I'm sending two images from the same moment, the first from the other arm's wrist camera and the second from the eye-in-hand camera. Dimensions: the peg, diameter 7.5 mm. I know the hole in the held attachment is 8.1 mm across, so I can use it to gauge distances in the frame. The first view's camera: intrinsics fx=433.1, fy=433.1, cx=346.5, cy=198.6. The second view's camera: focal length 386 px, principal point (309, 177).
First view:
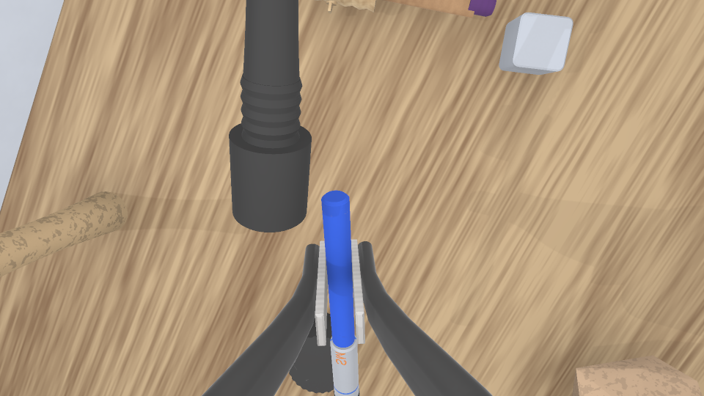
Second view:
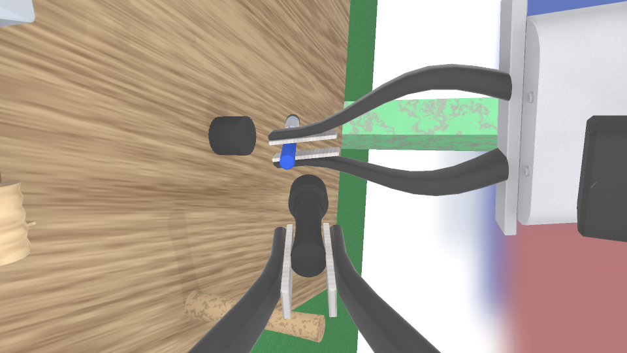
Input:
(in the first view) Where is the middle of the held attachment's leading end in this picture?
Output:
(270, 210)
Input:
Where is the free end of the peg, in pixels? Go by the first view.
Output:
(335, 196)
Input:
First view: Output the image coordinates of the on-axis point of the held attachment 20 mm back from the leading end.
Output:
(270, 136)
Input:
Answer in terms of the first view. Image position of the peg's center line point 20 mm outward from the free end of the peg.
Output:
(331, 125)
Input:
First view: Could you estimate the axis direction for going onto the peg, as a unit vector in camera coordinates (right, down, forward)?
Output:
[0.04, 0.85, 0.53]
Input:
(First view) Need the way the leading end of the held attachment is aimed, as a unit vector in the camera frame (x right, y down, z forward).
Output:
[-0.11, 0.84, 0.54]
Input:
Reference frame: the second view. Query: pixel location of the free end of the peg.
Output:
(287, 163)
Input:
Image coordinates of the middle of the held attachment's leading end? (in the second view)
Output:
(308, 191)
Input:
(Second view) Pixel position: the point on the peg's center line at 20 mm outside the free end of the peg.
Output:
(284, 178)
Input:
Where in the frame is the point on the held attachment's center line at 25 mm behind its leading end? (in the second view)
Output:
(308, 207)
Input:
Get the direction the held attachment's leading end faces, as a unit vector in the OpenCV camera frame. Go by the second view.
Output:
[0.00, -0.23, 0.97]
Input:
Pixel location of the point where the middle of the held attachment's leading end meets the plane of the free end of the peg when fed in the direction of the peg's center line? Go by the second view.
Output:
(308, 190)
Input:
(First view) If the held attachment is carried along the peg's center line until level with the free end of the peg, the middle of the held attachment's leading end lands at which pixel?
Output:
(270, 216)
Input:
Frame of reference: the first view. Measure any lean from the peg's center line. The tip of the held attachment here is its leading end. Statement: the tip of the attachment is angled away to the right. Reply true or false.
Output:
false
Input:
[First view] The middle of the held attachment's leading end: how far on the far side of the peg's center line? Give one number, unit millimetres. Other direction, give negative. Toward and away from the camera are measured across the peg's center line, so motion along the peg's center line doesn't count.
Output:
-6.2
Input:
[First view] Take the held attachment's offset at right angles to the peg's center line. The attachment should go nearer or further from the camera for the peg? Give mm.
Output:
Further, 6.2 mm.
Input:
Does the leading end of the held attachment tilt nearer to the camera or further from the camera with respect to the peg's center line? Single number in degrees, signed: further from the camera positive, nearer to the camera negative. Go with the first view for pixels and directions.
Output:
+2
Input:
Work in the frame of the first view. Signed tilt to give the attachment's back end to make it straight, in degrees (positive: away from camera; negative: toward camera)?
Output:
+2°
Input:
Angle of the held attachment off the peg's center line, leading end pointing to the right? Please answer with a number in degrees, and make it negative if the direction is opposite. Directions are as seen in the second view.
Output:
+1
